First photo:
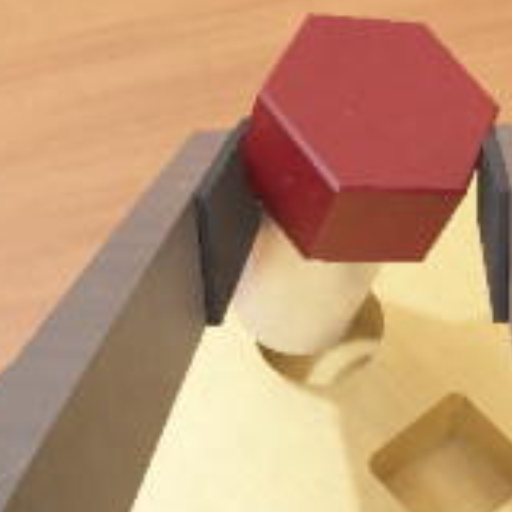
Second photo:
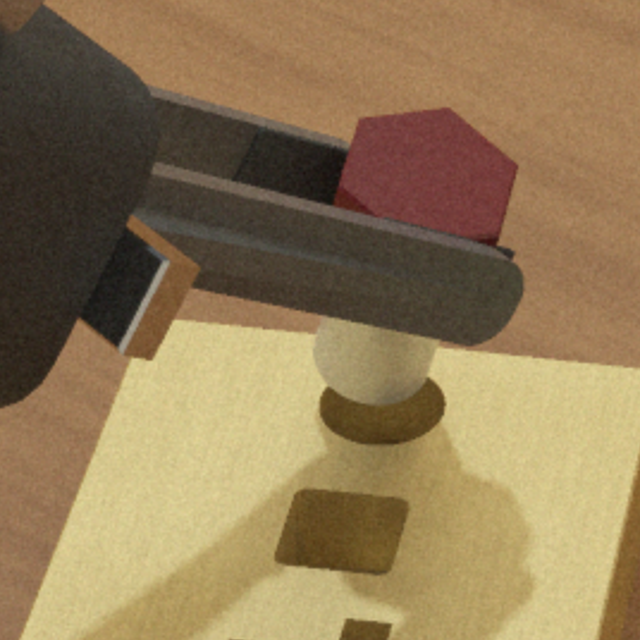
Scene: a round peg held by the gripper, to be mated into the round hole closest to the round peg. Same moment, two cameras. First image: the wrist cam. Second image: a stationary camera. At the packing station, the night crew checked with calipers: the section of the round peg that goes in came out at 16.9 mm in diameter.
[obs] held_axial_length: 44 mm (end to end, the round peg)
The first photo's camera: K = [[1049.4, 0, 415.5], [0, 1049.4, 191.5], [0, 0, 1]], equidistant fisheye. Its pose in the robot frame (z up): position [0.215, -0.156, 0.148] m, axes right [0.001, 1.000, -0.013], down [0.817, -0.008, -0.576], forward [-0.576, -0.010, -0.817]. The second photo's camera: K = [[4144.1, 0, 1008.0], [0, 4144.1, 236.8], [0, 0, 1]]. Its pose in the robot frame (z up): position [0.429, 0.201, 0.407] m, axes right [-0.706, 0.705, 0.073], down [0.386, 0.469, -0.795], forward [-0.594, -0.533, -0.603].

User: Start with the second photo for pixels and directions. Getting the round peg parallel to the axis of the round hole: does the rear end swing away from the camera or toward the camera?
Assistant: away

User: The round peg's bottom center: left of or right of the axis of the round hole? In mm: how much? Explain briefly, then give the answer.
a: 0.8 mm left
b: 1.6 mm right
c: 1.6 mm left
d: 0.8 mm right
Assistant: Bottom at (370, 361), round hole at (382, 404)
Gap along the axis ≈ 5.8 mm
Pushed straight in, it lands at (371, 392)
Its miss has a component of 11.0 px left
Scale that way ≈ 6.98 px/mm
Offset = 11.0 / 6.98 = 1.6 mm
Answer: c

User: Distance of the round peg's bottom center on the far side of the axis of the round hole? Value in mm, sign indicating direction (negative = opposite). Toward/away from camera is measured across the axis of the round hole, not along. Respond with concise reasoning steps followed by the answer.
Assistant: The second photo: bottom at (370, 361), round hole at (382, 404)
The first photo: bottom at (290, 300), round hole at (318, 324)
Let g be the gap along the axis, d the offset away from the second photo's camera, and s the offset to the right in the second photo
s ≈ -1.6 mm
In the second photo it looks 6.3 mm out along the axis: 0.77 g + 0.64 d = 6.3
In the first photo it looks -3.1 mm across the axis (right is positive): -0.65 d + 0.76 s = -3.1
Solving: g = 5.8 mm, d = 2.9 mm
Answer: 2.9

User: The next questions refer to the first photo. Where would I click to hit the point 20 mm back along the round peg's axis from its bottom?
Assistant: (326, 222)

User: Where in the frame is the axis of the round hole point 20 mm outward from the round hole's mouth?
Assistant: (303, 247)

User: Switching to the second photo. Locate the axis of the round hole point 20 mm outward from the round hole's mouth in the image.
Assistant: (379, 296)

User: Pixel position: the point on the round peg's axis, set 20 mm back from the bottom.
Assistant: (396, 279)

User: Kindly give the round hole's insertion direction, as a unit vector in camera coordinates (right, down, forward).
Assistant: [-0.07, 0.79, 0.60]

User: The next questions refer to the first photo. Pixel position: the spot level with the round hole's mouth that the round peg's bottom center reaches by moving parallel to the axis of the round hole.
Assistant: (295, 321)
